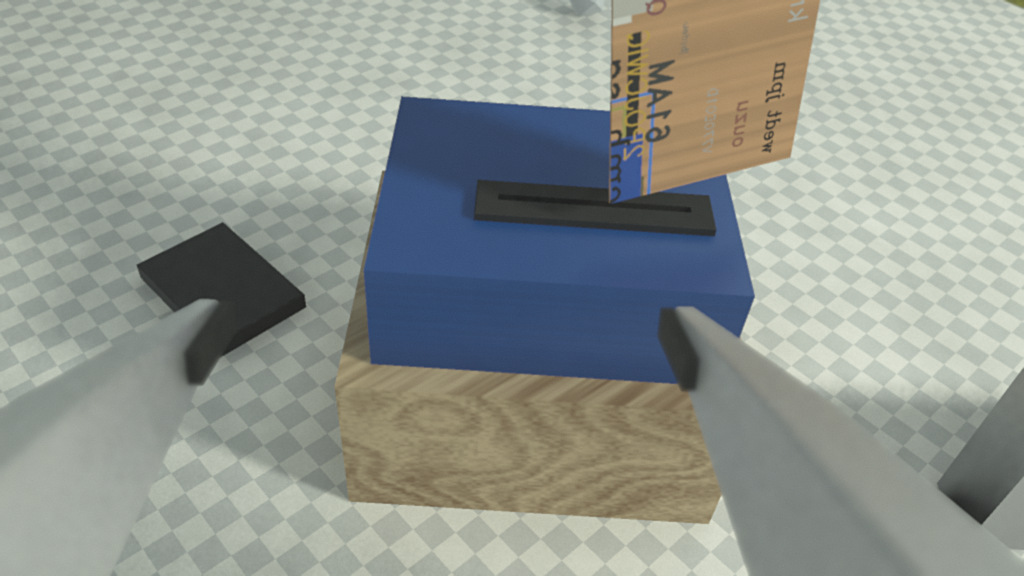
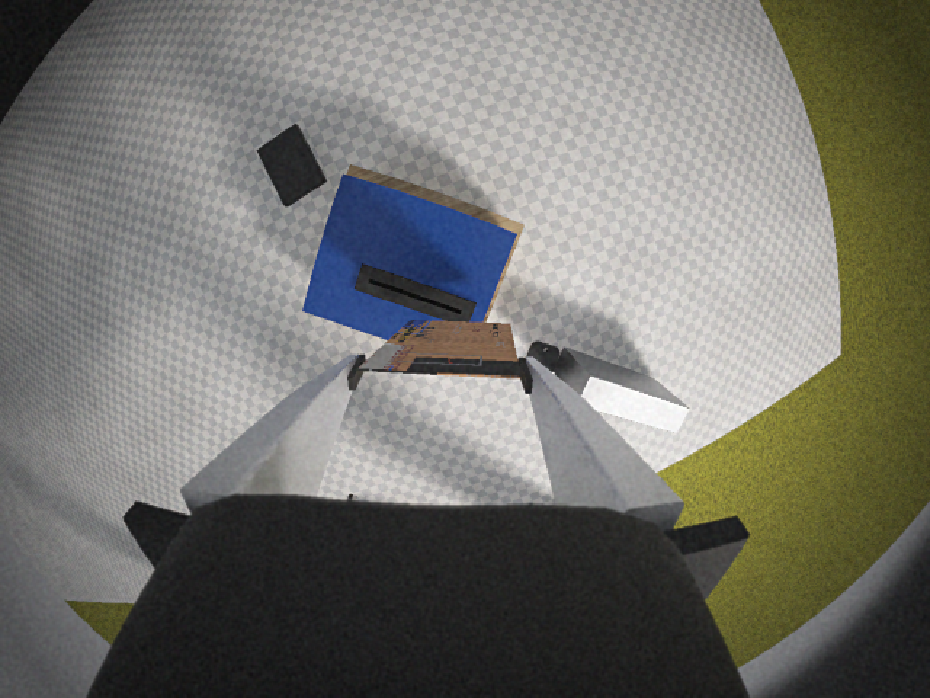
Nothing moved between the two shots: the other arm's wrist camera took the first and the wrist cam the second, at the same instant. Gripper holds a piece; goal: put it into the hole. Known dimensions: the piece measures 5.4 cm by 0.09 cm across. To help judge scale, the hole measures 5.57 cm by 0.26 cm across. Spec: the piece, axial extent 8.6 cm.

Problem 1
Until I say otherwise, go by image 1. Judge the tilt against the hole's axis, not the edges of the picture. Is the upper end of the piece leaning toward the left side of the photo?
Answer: Yes
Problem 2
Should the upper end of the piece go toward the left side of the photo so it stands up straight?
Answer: No
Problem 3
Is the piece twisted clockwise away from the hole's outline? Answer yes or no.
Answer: No
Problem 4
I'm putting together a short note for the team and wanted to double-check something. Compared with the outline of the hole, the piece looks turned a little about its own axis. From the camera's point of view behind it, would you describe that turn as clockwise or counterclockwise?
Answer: Counterclockwise
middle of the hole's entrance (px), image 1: (594, 203)
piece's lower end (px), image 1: (701, 179)
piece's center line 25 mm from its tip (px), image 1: (709, 101)
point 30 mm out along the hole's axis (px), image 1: (609, 114)
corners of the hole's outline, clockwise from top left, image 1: (498, 193), (690, 206), (691, 212), (498, 199)
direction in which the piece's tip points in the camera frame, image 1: [0.08, 0.71, 0.70]
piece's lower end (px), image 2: (460, 322)
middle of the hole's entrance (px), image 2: (414, 296)
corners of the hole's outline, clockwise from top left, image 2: (368, 278), (462, 310), (460, 314), (367, 282)
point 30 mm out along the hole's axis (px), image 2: (409, 307)
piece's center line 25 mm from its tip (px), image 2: (455, 332)
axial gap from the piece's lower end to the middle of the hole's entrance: 12.9 mm
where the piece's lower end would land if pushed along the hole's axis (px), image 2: (459, 316)
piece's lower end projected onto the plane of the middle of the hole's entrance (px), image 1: (691, 215)
